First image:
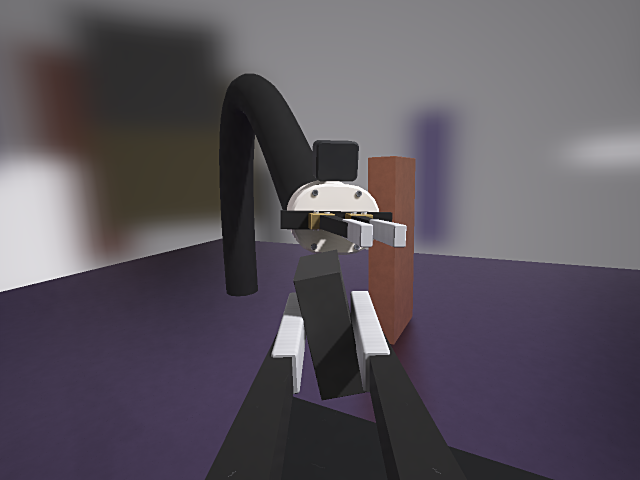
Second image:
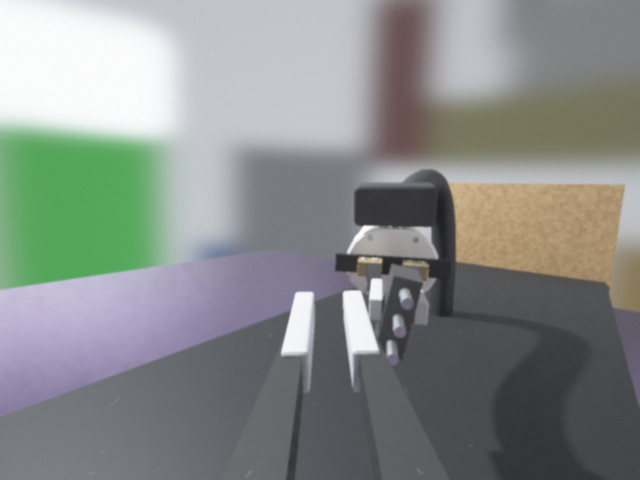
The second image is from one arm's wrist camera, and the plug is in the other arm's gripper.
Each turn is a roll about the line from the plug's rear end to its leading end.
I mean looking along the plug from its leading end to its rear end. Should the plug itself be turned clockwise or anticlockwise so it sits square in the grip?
anticlockwise
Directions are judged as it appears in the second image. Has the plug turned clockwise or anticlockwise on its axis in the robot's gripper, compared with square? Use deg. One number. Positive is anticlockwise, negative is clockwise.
-10
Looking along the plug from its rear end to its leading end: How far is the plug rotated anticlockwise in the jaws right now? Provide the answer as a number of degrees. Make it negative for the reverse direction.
10
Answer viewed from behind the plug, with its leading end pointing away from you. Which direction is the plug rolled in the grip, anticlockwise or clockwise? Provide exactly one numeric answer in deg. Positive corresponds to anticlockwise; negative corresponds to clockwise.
10
